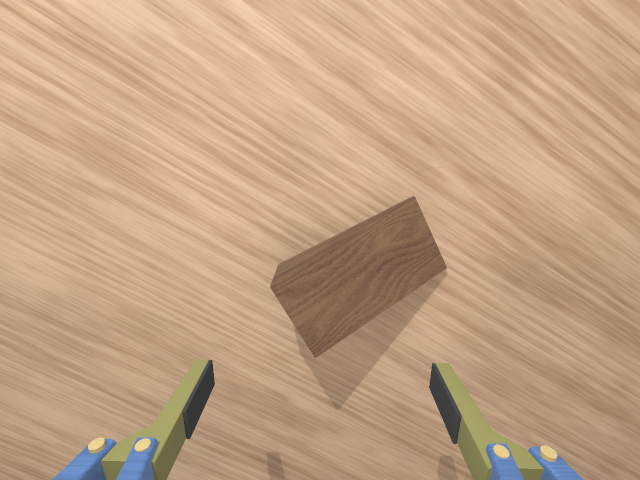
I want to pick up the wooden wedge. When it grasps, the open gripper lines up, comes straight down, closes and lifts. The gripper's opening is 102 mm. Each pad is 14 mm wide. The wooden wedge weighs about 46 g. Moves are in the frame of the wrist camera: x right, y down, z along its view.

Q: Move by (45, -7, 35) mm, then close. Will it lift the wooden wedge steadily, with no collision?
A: No
